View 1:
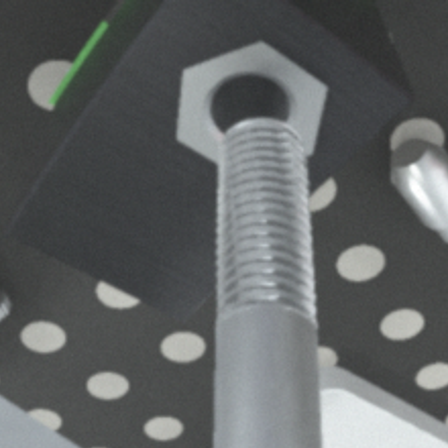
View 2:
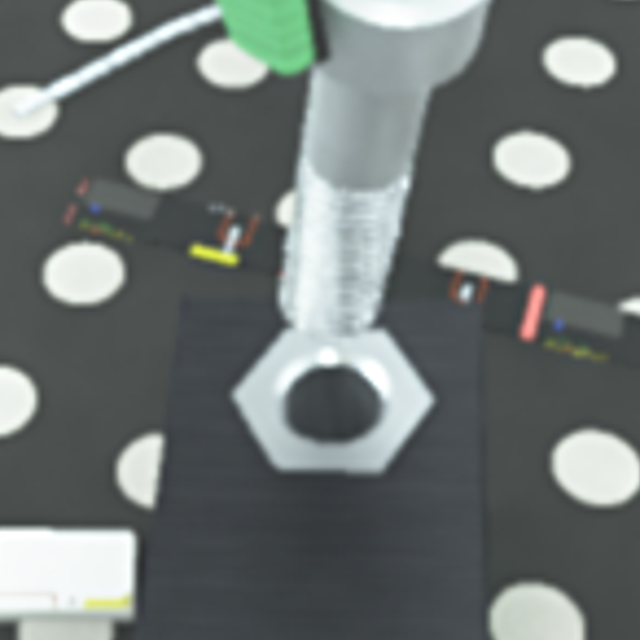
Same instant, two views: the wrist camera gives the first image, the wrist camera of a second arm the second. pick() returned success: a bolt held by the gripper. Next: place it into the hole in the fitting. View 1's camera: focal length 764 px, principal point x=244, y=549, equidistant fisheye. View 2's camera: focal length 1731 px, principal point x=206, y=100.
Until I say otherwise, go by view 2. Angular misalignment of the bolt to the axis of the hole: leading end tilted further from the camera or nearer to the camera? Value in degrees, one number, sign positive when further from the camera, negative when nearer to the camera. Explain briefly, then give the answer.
If it were straight, the bolt would be seen about 41° from end-on
It's seen about 31° from end-on
Its tail end leans 41 - 31 = 10° nearer to the camera, so its leading end points further from the camera
=> 10

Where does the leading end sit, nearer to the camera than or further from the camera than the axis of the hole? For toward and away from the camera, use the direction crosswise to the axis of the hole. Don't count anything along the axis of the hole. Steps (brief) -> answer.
View 2: leading end at x=329, y=303, hole at x=332, y=397
View 1: leading end at x=262, y=146, hole at x=250, y=112
Let g be the gap along the axis, d the offset away from view 2's camera, and s the offset to the right in view 2
s ≈ 0.2 mm
In view 2 it looks 14.9 mm out along the axis: 0.61 g + 0.79 d = 14.9
In view 1 it looks 6.6 mm out along the axis: 0.46 g - 0.74 d + 0.49 s = 6.6
Solving: g = 19.8 mm, d = 3.5 mm
=> Further

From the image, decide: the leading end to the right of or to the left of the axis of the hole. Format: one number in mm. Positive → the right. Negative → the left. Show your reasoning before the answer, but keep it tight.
Leading end at x=329, y=303, hole at x=332, y=397
Gap along the axis ≈ 19.8 mm
Pushed straight in, it lands at x=332, y=380
Its miss has a component of 1.3 px to the right
Scale that way ≈ 5.99 px/mm
Offset = 1.3 / 5.99 = 0.2 mm
=> 0.2

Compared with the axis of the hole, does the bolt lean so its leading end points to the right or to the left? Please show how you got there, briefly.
Leading end at x=329, y=303
50 mm back along its center line: x=363, y=118
If it were straight, that would be at x=317, y=70
The difference has a component of 43.0 px to the right
At about 7.21 px/mm, that's 43.0 / 7.21 = 6.0 mm
Its tail end leans asin(6.0 / 50) = 7° that way, so its leading end points to the left
=> Left
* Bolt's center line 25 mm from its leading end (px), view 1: x=264, y=246
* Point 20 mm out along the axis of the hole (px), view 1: x=250, y=159
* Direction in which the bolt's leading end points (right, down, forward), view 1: [0.00, -0.95, 0.30]
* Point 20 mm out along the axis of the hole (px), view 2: x=328, y=319
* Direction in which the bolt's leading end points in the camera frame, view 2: [-0.04, 0.60, 0.80]
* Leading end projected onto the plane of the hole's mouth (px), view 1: x=260, y=100

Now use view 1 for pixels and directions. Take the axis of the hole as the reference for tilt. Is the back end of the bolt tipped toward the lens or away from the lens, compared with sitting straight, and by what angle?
Away from the lens, 13°
